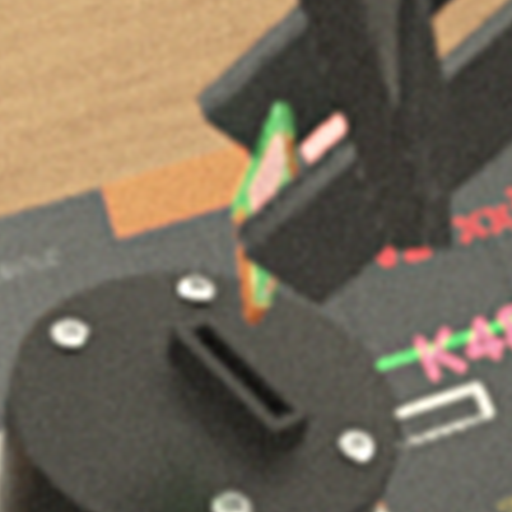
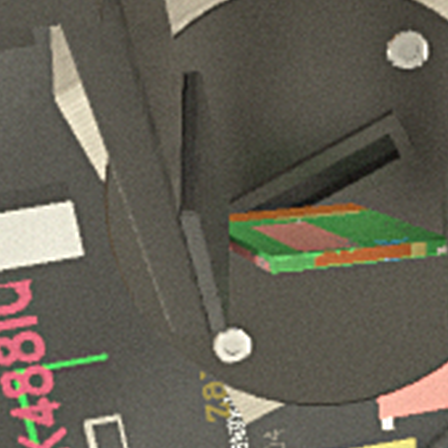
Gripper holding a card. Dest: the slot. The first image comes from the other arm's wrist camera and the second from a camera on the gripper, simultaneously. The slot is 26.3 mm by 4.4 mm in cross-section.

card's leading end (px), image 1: (244, 262)
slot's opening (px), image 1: (240, 369)
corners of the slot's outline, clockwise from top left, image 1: (187, 329), (206, 322), (295, 410), (276, 419)
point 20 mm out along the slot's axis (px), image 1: (261, 286)
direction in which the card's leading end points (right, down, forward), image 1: [-0.36, 0.46, 0.81]
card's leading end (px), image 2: (276, 217)
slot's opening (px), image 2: (322, 185)
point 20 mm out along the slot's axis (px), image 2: (321, 204)
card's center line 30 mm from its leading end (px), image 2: (356, 252)
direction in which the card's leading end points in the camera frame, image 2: [-0.31, -0.25, 0.92]
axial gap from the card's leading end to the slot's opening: 19.7 mm
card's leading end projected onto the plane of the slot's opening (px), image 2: (280, 196)
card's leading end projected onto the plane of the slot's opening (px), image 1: (224, 344)
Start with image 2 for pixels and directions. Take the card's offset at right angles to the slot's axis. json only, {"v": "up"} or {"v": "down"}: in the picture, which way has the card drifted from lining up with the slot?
{"v": "down"}
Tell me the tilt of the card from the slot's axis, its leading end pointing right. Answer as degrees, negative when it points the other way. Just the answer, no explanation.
-22
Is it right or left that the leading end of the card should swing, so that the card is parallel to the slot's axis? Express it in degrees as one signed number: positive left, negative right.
-22
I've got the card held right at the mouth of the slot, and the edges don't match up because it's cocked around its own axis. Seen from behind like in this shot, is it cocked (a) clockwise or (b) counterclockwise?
a
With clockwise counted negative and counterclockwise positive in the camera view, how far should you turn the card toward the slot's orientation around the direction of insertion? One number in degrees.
+27°
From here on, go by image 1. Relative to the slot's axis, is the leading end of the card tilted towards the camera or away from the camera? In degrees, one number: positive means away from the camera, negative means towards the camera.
21
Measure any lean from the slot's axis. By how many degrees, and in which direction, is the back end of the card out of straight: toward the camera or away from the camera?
21°, toward the camera
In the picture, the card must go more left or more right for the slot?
More right
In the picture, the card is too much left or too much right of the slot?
Too much left
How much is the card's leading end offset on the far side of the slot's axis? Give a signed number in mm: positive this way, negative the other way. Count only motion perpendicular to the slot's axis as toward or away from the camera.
5.7
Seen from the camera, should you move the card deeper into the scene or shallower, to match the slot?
Shallower
